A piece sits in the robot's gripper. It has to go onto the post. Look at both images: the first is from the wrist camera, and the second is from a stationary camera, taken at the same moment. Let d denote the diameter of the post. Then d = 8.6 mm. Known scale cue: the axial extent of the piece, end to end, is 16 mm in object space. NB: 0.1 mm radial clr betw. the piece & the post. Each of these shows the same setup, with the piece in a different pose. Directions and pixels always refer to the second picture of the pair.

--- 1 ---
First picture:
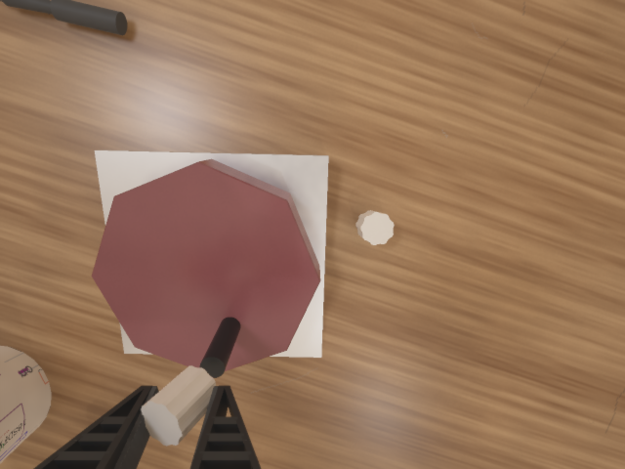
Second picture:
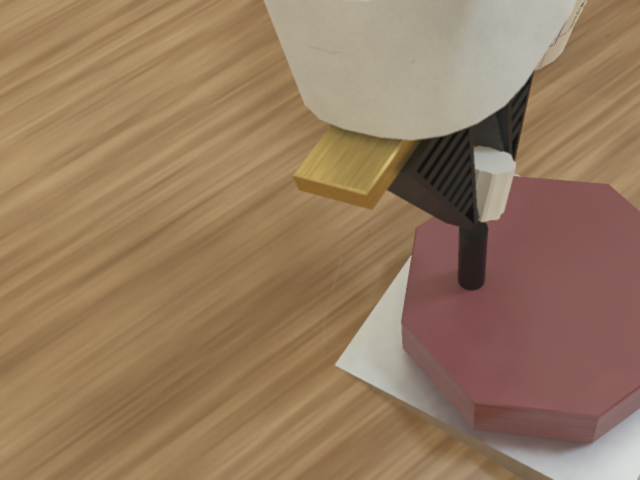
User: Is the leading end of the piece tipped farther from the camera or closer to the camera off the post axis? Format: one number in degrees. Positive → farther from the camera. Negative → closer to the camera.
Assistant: -19
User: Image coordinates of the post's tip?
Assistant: [473, 228]

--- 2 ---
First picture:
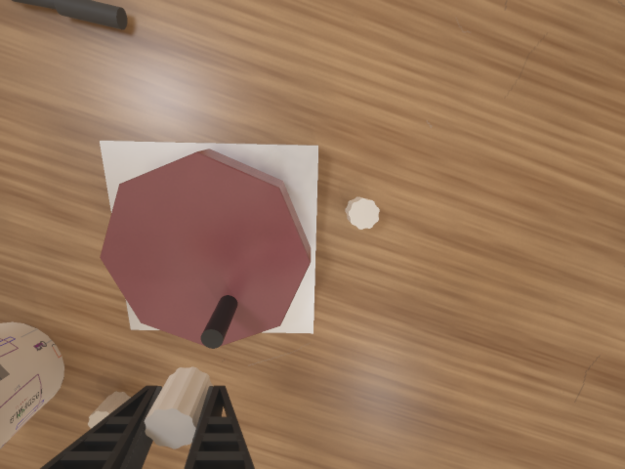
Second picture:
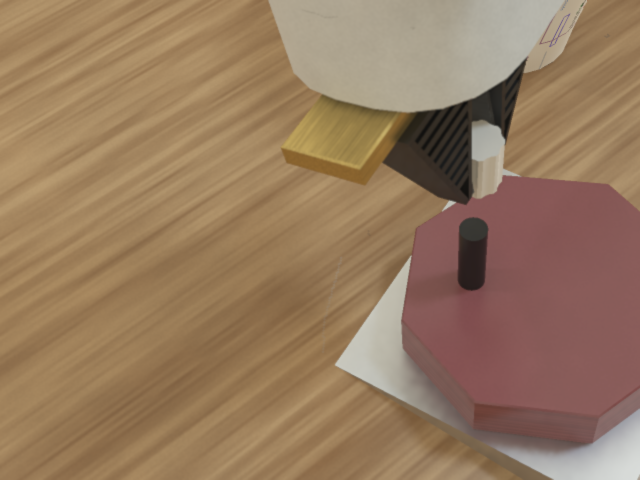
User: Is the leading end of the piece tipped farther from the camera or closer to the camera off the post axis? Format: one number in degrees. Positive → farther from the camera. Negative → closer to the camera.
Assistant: 0
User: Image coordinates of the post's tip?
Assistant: [473, 228]

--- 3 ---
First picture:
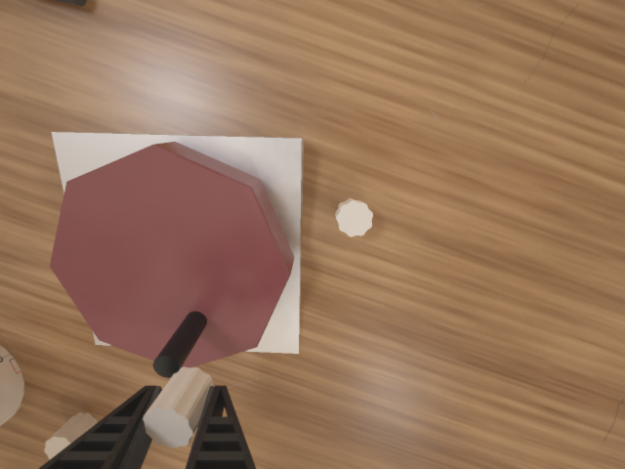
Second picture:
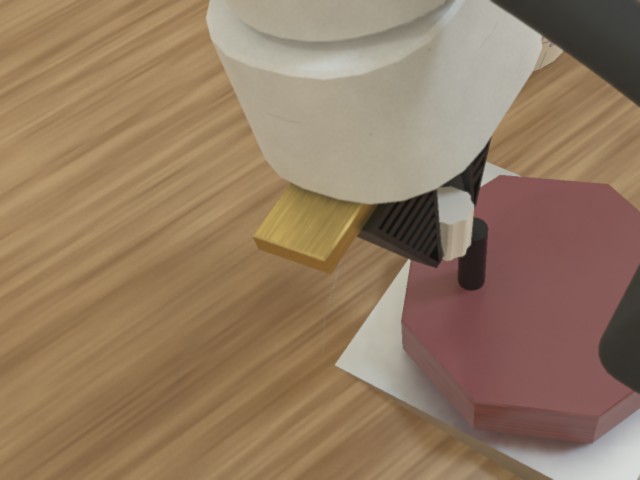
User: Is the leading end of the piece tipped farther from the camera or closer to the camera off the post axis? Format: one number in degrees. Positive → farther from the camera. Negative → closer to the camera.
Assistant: -4
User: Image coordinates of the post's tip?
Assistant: [473, 228]

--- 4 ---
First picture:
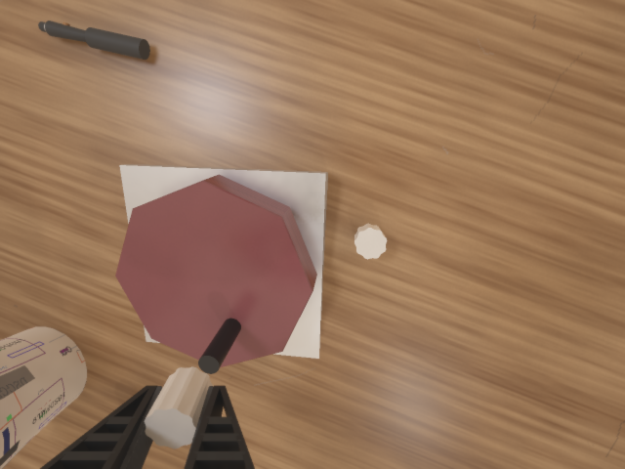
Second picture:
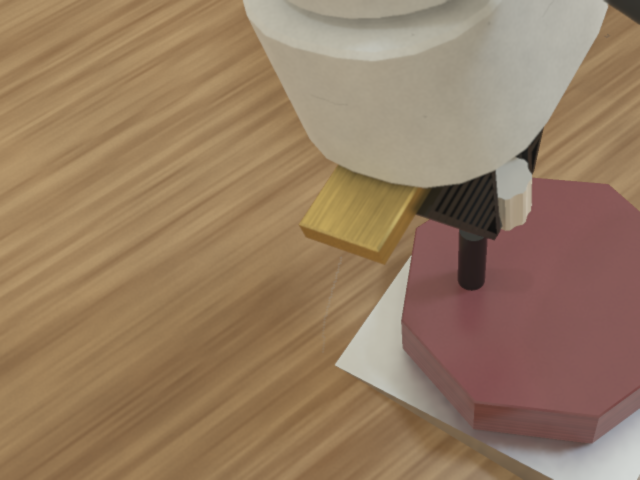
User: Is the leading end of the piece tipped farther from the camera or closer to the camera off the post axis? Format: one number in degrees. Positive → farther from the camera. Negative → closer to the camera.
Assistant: 6
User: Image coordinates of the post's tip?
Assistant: [473, 228]

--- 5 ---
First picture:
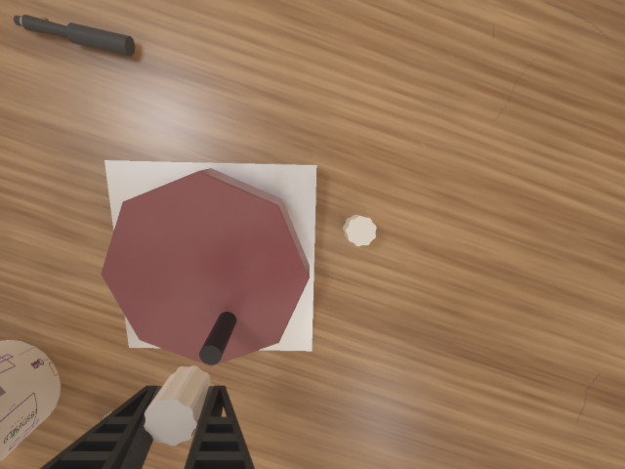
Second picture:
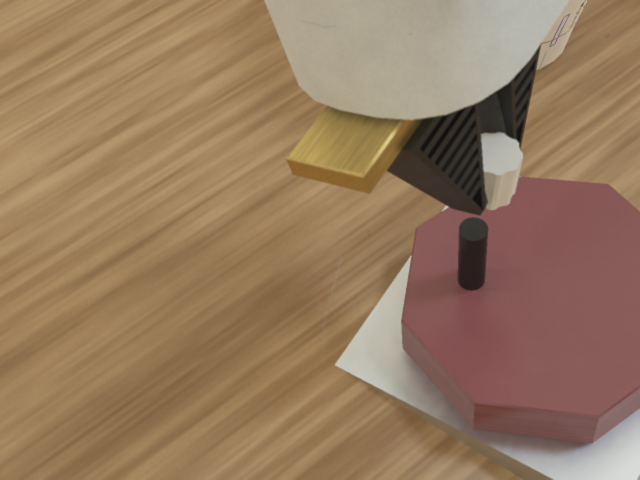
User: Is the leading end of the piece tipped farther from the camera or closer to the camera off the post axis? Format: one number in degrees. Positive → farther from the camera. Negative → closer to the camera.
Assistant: 2
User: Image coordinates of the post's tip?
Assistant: [473, 228]
